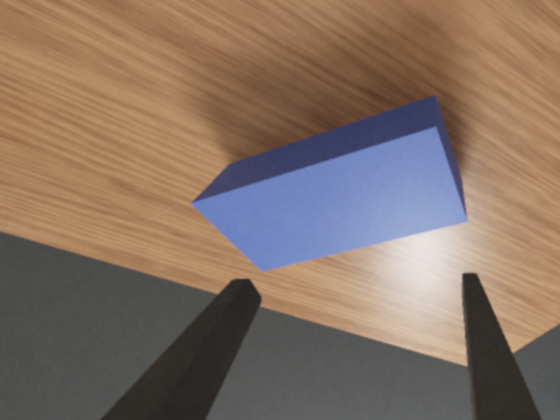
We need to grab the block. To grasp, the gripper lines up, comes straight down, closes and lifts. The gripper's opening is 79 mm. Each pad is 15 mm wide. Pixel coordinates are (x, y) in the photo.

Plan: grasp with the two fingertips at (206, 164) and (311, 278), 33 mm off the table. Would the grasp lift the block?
Yes
